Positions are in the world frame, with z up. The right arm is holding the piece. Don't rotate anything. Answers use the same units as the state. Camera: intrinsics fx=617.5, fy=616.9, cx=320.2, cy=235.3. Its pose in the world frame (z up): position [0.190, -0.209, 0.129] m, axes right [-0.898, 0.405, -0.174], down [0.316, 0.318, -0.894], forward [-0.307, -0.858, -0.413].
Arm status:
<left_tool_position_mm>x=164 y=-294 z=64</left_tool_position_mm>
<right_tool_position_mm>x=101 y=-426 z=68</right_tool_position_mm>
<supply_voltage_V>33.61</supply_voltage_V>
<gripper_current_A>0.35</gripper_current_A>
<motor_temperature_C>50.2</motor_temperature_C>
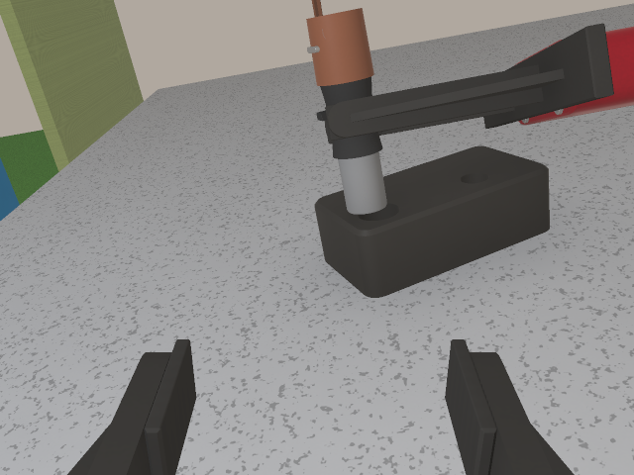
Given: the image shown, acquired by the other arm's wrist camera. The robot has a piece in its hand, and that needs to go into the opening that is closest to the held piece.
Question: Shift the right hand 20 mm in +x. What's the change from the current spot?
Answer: x=20 y=0 z=0
